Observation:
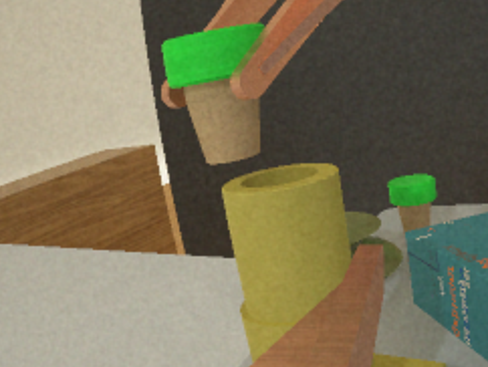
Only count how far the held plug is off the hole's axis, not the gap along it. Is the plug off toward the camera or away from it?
away

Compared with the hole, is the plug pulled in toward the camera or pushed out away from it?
Pushed out

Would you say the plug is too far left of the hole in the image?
Yes

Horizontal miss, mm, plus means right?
-12 mm
